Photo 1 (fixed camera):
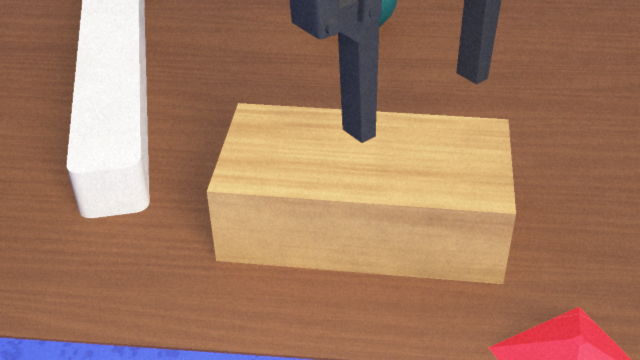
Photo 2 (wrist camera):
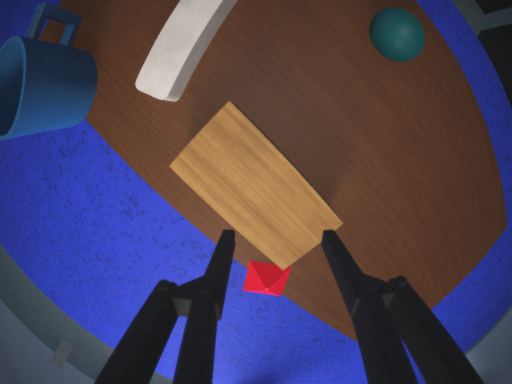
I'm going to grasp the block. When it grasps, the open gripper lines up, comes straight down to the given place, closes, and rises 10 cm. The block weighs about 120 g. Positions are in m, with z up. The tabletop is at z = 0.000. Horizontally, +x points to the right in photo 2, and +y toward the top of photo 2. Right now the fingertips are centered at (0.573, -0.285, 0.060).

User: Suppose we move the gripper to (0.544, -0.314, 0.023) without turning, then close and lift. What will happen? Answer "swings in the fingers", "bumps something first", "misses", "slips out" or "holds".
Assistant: bumps something first

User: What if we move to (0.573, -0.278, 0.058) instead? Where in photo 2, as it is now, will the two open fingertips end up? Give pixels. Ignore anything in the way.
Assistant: (234, 225) and (322, 225)

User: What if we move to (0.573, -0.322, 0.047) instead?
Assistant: (239, 275) and (309, 275)

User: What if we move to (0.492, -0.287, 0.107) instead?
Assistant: (63, 275) and (138, 295)

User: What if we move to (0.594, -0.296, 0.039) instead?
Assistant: (272, 235) and (342, 234)

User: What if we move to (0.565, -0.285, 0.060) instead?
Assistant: (221, 237) and (308, 238)

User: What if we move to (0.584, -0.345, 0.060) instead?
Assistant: (256, 312) and (324, 309)

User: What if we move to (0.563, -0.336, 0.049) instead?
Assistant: (225, 292) and (293, 293)
